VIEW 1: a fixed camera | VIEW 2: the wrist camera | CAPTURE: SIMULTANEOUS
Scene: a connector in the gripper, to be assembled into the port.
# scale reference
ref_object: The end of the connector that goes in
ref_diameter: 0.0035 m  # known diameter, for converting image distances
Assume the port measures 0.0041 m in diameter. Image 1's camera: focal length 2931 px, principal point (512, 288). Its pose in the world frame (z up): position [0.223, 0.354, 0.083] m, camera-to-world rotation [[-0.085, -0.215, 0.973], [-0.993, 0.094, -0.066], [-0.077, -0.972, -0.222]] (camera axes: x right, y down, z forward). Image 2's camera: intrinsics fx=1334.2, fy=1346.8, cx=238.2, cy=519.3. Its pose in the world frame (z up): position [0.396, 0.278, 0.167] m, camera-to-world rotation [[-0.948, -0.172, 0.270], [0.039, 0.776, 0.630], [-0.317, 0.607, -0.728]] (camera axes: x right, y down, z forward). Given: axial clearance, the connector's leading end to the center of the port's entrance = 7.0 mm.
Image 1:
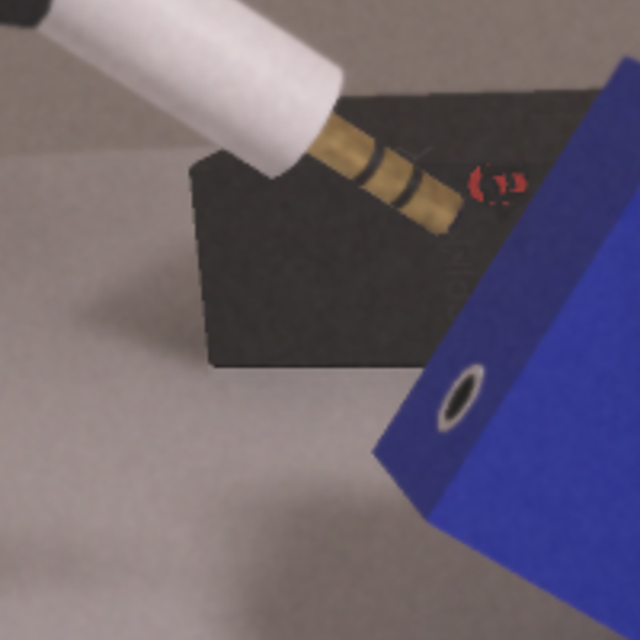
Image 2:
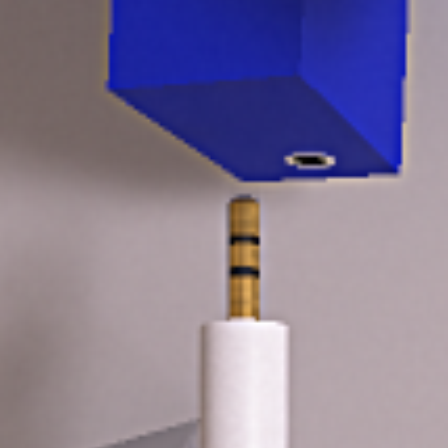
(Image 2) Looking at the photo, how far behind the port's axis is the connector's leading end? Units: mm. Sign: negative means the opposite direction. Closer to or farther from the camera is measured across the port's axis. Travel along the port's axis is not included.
-9.1
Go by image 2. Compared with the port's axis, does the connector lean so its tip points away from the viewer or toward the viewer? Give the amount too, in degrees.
2.0° away
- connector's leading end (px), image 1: (453, 218)
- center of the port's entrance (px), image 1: (460, 397)
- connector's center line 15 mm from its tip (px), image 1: (292, 114)
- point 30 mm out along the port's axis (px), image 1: (123, 195)
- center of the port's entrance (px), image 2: (310, 160)
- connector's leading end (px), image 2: (243, 199)
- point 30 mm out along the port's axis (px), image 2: (297, 419)
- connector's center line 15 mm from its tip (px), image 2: (243, 336)
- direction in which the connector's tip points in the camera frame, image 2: [0.00, -1.00, 0.03]
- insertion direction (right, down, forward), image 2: [0.05, -1.00, -0.01]
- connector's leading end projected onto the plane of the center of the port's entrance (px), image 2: (246, 135)
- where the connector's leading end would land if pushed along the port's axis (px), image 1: (527, 264)
